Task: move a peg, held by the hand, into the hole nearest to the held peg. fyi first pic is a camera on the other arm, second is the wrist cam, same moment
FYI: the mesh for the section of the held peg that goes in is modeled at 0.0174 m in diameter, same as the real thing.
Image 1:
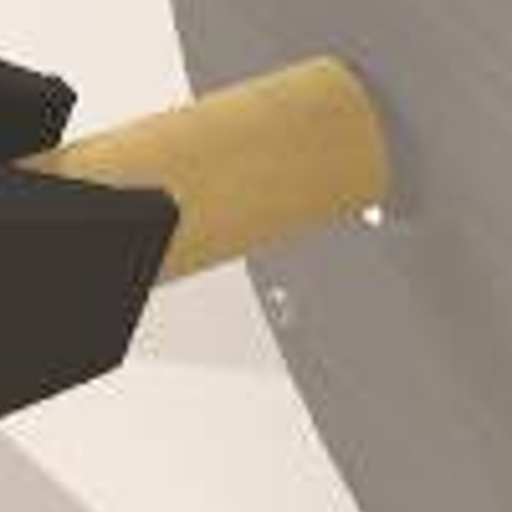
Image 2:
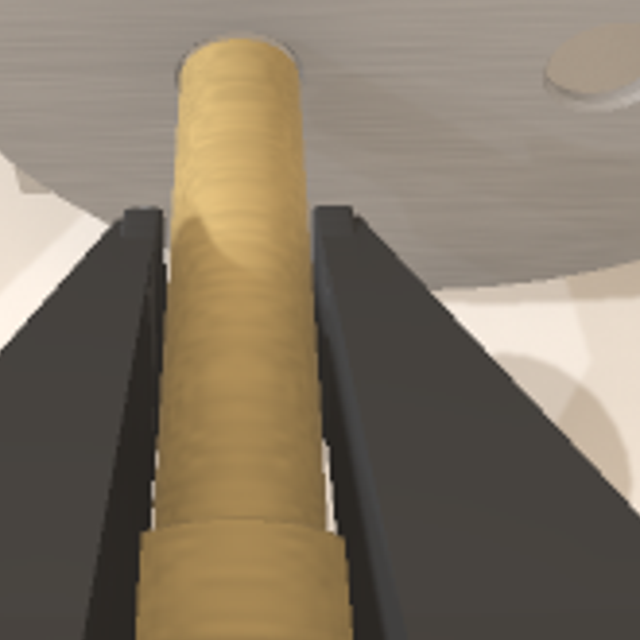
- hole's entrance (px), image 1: (371,149)
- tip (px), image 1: (345,133)
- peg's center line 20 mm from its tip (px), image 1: (184,190)
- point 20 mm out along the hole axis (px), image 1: (214,207)
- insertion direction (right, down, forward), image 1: [0.89, -0.27, 0.37]
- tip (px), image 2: (239,80)
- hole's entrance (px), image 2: (239,78)
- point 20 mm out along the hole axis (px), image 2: (242,191)
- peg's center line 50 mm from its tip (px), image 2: (240,445)
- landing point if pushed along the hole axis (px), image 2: (239,61)
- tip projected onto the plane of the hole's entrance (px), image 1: (372,123)
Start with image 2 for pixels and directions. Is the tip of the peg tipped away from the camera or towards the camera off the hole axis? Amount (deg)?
0 degrees
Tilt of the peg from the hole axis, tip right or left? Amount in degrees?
right, 1 degree
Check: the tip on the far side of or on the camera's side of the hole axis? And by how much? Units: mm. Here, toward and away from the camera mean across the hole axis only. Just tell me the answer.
camera's side, 3.7 mm
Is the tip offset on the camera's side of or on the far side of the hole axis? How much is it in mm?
camera's side, 3.7 mm
